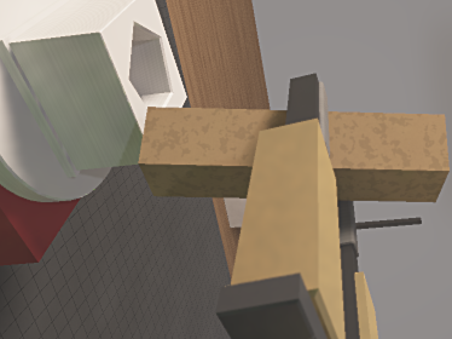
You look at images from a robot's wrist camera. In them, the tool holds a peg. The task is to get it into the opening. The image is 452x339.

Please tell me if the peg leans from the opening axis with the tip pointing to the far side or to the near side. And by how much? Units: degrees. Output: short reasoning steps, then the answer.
If it were straight, the peg would be seen about 66° from end-on
It's seen about 72° from end-on
Its tail end leans 72 - 66 = 6° to the far side, so its tip points to the near side
Final answer: 6 deg to the near side
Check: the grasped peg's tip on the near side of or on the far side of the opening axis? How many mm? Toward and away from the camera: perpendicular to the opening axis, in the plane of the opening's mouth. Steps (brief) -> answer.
Tip at (155, 148), opening at (152, 71)
Gap along the axis ≈ 7.8 mm
Pushed straight in, it lands at (137, 150)
Its miss has a component of 25.8 px to the near side
Scale that way ≈ 1.03 px/mm
Offset = 25.8 / 1.03 = 25.0 mm
Final answer: 25.0 mm to the near side
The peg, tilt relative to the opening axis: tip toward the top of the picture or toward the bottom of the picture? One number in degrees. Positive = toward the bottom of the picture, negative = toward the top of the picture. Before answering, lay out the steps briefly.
Tip at (155, 148)
50 mm back along its center line: (277, 151)
If it were straight, that would be at (275, 136)
The difference has a component of 16.3 px toward the bottom of the picture
At about 2.44 px/mm, that's 16.3 / 2.44 = 6.7 mm
Its tail end leans asin(6.7 / 50) = 8° that way, so its tip points toward the top of the picture
Final answer: -8
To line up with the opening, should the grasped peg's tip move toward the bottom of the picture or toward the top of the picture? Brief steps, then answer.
Tip at (155, 148), opening at (152, 71)
Gap along the axis ≈ 7.8 mm
Pushed straight in, it lands at (137, 150)
Its miss has a component of 77.0 px toward the bottom of the picture
Scale that way ≈ 2.32 px/mm
Offset = 77.0 / 2.32 = 33.2 mm
Final answer: up
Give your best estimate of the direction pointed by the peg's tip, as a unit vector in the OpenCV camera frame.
[-1.00, -0.03, -0.03]
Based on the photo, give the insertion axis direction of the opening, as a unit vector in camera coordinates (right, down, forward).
[-0.99, 0.10, 0.08]
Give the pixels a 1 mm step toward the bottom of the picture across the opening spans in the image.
2.2
